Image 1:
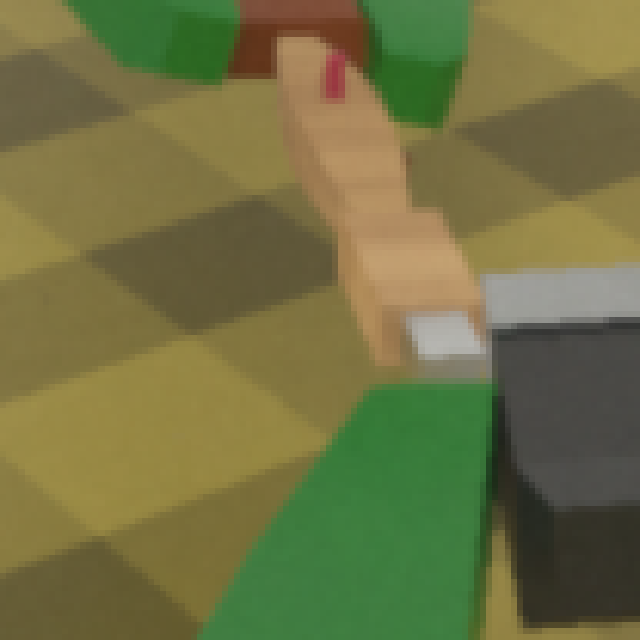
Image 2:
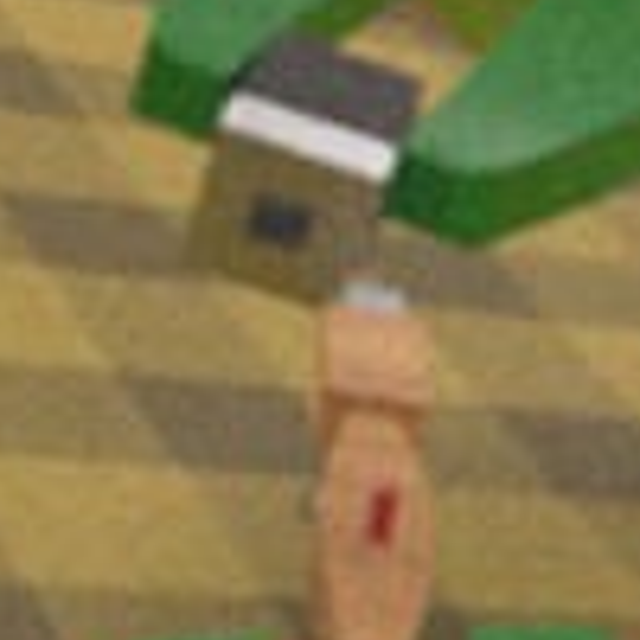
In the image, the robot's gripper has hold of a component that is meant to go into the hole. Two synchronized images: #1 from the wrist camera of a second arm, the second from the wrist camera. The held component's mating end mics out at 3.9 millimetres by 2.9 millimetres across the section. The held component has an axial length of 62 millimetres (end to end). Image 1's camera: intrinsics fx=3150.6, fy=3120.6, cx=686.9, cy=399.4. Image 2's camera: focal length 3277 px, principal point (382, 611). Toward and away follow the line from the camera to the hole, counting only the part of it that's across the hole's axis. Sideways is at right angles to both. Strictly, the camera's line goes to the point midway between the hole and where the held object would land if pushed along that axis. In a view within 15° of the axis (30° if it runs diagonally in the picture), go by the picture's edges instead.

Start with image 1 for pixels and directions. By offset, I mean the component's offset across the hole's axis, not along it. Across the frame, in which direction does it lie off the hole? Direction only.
left

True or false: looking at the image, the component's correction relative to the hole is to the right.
True

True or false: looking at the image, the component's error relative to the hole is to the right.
False

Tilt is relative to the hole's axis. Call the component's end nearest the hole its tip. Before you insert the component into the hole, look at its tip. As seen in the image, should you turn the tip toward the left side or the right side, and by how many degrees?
The left side, 8 degrees

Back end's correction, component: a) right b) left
a

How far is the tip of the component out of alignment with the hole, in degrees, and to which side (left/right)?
8 degrees, right

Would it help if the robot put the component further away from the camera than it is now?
No

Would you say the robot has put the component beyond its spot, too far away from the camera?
Yes

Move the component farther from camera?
No
